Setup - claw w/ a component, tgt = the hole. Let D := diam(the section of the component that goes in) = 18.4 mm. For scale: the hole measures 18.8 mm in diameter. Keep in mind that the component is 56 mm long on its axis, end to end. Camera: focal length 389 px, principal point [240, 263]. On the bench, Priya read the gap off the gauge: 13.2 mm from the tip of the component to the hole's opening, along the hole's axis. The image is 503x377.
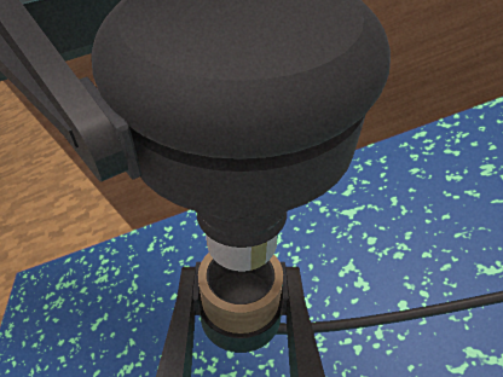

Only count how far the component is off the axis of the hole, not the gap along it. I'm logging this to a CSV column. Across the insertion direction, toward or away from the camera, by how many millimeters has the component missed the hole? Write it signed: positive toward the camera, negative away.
-1
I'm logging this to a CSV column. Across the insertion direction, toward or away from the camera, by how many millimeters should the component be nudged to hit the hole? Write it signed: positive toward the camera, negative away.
1
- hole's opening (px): [240, 274]
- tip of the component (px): [241, 243]
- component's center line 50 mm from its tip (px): [240, 53]
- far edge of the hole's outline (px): [240, 248]
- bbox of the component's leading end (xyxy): [209, 218, 274, 270]
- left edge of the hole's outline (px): [208, 274]
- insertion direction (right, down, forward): [0.00, 0.56, 0.83]
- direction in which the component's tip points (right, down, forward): [0.01, 0.56, 0.83]
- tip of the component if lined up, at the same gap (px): [240, 247]
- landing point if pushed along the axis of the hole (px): [241, 270]
